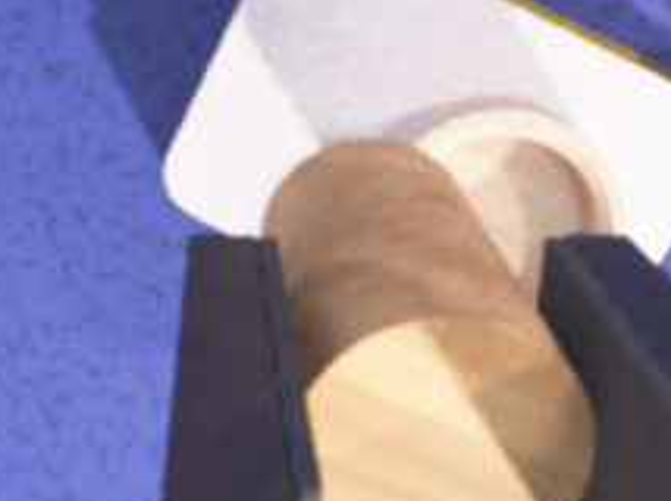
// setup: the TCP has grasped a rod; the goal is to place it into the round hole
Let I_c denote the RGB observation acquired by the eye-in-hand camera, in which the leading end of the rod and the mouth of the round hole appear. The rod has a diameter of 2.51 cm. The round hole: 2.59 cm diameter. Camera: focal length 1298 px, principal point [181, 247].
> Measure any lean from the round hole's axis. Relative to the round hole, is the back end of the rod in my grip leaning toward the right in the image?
Yes
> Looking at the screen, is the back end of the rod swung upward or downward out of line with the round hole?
downward
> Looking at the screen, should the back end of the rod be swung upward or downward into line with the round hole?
upward
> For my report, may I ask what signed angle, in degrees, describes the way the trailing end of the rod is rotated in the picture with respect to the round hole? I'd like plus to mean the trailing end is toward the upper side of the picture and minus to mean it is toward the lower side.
-8.2°
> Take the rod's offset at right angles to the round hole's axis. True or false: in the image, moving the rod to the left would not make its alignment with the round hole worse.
False
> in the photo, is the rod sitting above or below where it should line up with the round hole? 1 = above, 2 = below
1
